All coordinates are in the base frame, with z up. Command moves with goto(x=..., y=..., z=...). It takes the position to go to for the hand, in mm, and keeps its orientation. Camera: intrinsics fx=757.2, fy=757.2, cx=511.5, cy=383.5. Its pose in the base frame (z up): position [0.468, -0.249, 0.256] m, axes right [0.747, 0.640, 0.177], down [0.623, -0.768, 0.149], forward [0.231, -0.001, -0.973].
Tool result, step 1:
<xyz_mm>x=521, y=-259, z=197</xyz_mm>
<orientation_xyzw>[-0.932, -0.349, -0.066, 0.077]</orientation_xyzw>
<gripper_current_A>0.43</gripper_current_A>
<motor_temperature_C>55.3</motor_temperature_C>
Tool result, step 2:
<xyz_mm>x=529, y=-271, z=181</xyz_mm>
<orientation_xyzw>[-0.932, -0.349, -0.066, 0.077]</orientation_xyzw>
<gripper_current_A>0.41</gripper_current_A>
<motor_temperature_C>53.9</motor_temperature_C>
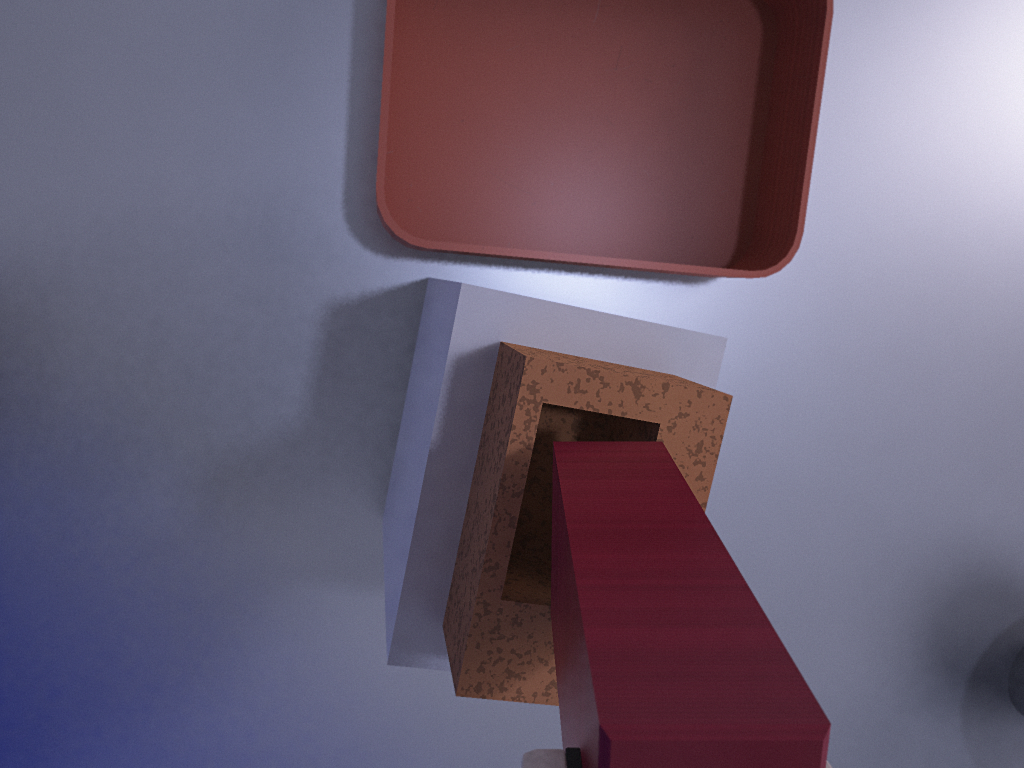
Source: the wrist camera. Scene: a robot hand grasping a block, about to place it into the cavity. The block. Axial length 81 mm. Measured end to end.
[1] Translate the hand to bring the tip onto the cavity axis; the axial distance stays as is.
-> goto(x=524, y=-272, z=181)
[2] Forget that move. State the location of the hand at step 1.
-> x=521, y=-259, z=197
